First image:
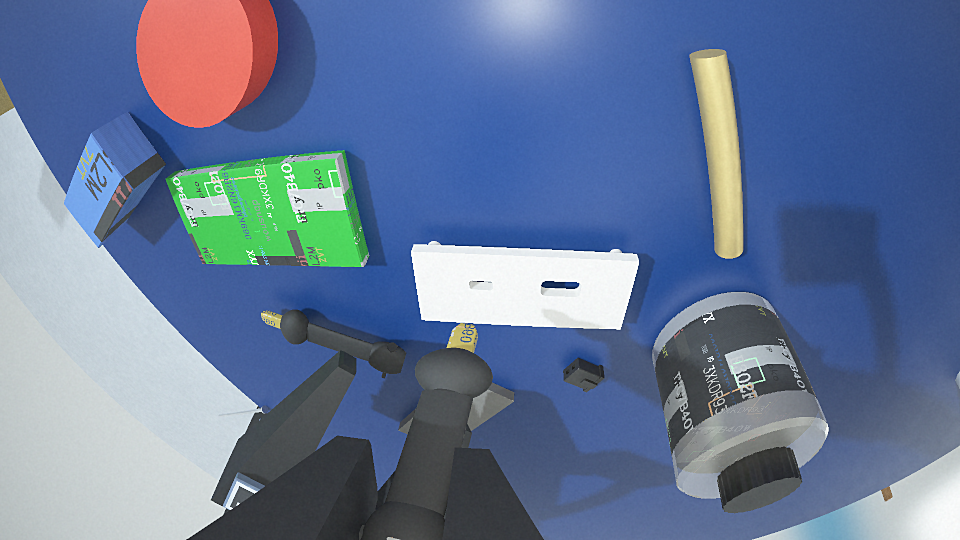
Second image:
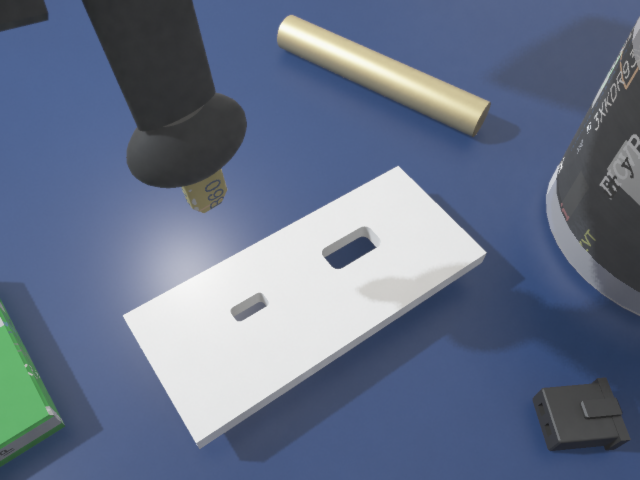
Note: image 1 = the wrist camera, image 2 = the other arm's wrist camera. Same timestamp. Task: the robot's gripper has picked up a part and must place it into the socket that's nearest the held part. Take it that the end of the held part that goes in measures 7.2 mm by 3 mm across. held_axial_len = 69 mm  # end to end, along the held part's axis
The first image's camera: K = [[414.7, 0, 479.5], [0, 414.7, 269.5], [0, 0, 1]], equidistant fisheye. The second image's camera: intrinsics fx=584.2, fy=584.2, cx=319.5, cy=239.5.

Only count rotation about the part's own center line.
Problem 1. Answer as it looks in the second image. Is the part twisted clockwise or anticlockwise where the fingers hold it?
Anticlockwise
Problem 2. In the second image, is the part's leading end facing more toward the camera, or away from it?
Away
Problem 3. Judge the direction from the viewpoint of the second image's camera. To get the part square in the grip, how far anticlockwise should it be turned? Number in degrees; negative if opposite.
-5
